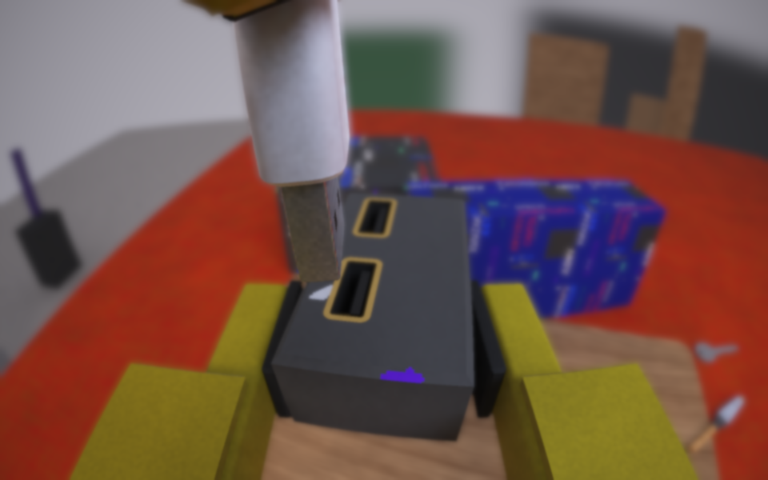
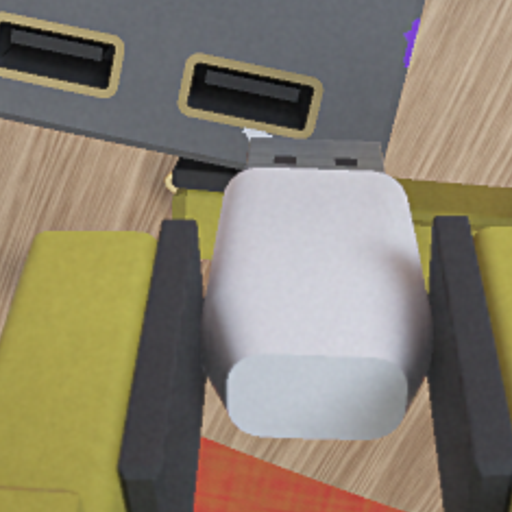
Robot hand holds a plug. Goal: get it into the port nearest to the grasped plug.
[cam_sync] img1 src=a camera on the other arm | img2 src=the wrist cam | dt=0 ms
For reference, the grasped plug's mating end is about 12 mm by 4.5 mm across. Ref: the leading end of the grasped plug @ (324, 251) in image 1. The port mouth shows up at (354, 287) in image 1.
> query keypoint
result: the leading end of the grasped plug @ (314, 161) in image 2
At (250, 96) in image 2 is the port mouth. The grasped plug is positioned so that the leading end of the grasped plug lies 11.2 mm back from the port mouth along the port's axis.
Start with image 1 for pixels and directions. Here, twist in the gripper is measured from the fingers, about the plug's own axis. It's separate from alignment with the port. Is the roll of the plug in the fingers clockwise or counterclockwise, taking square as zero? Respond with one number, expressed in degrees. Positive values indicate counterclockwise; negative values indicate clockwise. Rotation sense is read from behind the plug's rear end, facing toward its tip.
-3
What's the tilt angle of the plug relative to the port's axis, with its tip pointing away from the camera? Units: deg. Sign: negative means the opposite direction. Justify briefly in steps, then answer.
If it were straight, the plug would be seen about 54° from end-on
It's seen about 57° from end-on
Its rear end leans 57 - 54 = 3° away from the camera, so its tip points toward the camera
Answer: -3
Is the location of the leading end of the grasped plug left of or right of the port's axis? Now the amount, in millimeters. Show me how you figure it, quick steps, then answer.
Tip at (324, 251), port at (354, 287)
Gap along the axis ≈ 11.2 mm
Pushed straight in, it lands at (333, 316)
Its miss has a component of 24.6 px left
Scale that way ≈ 6.92 px/mm
Offset = 24.6 / 6.92 = 3.6 mm
Answer: 3.6 mm left
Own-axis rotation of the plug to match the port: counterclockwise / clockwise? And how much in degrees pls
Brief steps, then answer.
Across its tip, its midline runs from (306, 253) to (342, 250)
Matched to the port, that would run from (307, 251) to (342, 252)
So it's rolled about 11° counterclockwise
Answer: 11° clockwise
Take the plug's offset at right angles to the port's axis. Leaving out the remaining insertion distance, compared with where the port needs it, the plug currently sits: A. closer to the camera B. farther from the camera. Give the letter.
A
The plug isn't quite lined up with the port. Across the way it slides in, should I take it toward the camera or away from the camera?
away
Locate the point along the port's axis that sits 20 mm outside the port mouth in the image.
(346, 162)
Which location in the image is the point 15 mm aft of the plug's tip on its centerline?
(305, 131)
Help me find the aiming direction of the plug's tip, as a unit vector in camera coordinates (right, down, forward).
[0.06, 0.84, 0.54]
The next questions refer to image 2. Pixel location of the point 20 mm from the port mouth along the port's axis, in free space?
(247, 160)
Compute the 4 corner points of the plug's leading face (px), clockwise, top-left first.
(249, 135), (380, 140), (377, 185), (248, 181)
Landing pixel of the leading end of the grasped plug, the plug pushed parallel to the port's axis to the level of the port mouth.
(309, 125)
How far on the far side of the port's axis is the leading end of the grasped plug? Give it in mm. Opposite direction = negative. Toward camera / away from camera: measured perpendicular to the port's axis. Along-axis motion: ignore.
3.5
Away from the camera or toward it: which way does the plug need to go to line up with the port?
toward
